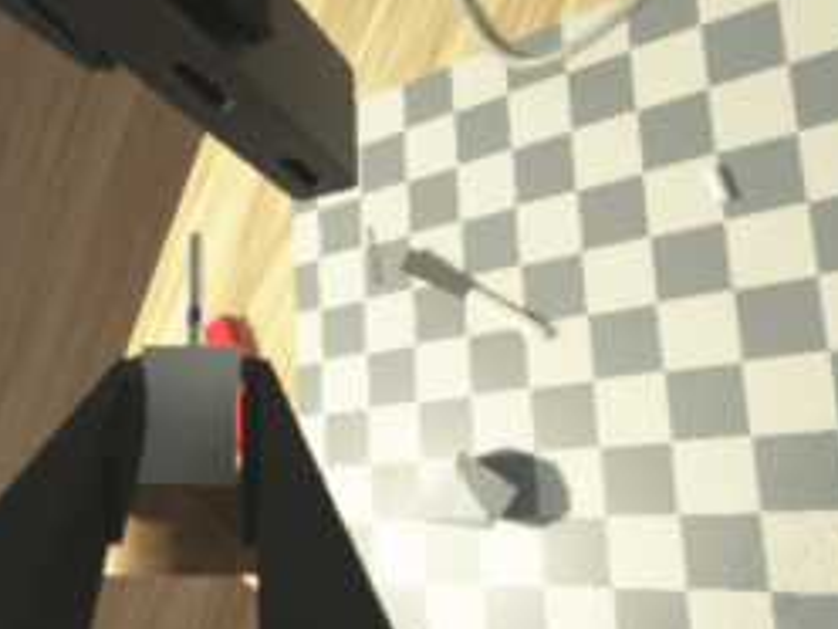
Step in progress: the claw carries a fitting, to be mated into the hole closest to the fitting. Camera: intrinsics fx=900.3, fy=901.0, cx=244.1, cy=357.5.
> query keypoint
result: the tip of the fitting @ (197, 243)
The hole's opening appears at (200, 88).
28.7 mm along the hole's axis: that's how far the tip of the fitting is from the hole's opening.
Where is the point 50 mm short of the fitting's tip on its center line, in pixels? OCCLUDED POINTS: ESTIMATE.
(191, 545)

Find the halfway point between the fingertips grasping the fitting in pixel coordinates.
(195, 390)

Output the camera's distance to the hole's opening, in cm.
16.6 cm

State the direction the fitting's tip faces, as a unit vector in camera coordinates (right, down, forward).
[0.01, -0.99, 0.17]

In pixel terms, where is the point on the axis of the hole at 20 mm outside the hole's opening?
(200, 194)

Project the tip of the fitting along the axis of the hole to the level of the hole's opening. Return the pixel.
(198, 90)

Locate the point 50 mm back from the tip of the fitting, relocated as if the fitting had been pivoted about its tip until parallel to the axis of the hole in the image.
(196, 545)

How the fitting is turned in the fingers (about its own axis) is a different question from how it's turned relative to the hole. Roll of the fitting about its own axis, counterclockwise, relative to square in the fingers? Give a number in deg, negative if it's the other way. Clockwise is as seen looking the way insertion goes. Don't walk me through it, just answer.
+1

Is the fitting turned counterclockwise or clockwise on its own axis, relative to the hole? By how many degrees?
Clockwise, 29°

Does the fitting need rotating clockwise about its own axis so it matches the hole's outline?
No

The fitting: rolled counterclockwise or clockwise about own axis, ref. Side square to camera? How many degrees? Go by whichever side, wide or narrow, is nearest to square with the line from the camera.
Counterclockwise, 4°

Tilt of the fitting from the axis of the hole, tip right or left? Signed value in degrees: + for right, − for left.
+1

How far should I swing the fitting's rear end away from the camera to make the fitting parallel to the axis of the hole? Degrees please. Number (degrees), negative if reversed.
-4
